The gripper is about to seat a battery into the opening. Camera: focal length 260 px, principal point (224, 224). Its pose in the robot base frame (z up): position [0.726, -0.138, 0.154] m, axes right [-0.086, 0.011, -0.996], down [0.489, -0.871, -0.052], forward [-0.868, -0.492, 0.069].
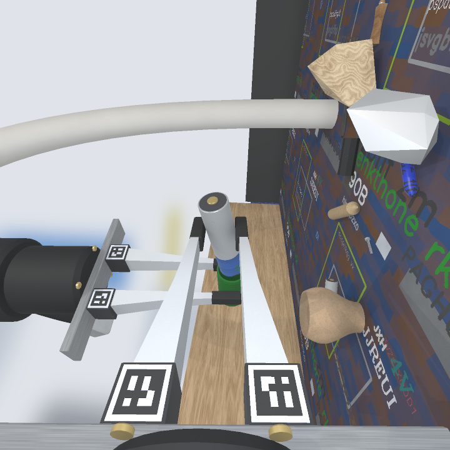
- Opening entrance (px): (231, 269)
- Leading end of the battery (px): (231, 266)
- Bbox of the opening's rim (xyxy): [218, 258, 245, 280]
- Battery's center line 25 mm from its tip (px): (225, 245)
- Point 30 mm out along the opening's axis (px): (231, 245)
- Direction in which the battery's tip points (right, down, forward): [0.19, 0.69, 0.70]
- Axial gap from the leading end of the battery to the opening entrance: 8.0 mm
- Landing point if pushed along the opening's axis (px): (231, 272)
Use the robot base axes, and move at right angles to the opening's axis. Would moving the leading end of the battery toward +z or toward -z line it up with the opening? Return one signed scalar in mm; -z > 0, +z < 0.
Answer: -0.2
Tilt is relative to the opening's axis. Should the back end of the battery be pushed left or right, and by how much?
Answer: Right, 10°
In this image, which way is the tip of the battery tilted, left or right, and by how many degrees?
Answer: Right, 10 degrees
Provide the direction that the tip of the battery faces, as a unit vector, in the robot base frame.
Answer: [-0.28, -0.94, -0.18]
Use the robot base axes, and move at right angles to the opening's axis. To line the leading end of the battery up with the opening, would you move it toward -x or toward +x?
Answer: -x
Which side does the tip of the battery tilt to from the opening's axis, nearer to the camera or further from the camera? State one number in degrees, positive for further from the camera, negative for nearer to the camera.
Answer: -3
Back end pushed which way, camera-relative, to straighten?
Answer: Toward the camera.
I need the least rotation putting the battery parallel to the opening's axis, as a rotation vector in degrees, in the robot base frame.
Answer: [-9, 3, -2]
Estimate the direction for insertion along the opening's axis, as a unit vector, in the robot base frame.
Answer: [-0.32, -0.95, -0.01]
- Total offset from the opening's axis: 2.9 mm
